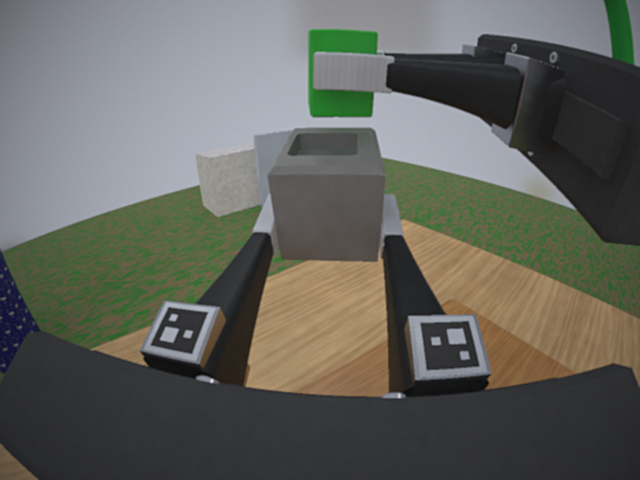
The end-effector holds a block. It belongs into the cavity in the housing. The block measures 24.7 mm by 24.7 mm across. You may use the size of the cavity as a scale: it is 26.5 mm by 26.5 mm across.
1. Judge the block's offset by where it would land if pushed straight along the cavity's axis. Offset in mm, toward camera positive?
-11.3 mm

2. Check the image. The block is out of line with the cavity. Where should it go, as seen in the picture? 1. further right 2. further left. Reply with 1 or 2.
2

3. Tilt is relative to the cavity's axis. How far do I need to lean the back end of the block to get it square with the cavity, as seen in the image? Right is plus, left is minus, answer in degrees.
-3.1°

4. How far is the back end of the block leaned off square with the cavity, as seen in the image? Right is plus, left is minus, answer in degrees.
3.1°

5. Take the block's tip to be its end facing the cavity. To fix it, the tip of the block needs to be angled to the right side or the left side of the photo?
It needs to be angled to the right side.
